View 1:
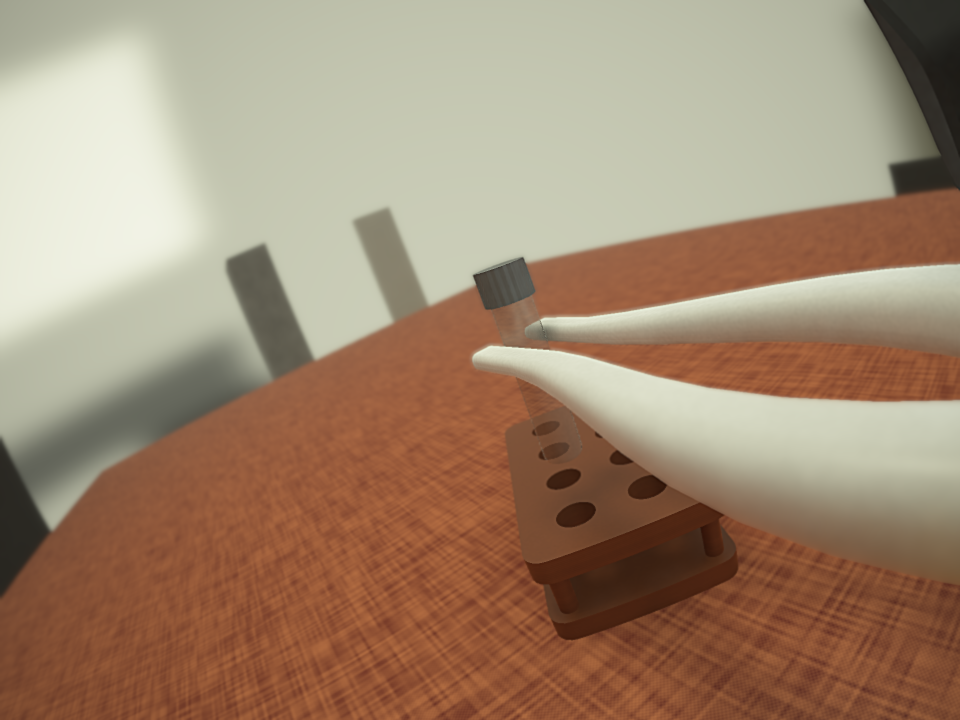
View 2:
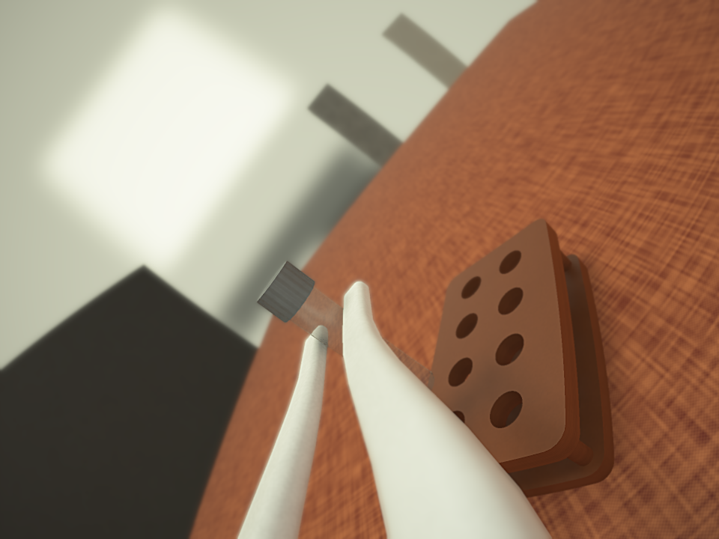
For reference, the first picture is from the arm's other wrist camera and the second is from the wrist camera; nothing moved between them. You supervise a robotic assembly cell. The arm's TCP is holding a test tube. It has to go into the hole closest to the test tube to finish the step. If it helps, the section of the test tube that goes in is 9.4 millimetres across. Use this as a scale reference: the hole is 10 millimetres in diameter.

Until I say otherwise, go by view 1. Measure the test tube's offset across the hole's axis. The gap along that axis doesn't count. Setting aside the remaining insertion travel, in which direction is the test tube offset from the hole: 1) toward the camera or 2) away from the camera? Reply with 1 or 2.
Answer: 2
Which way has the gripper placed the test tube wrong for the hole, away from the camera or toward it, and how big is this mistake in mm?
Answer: Away from the camera, 4.4 mm.
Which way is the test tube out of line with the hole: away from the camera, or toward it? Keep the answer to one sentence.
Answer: It is out of line away from the camera.
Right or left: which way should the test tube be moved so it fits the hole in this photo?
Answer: left
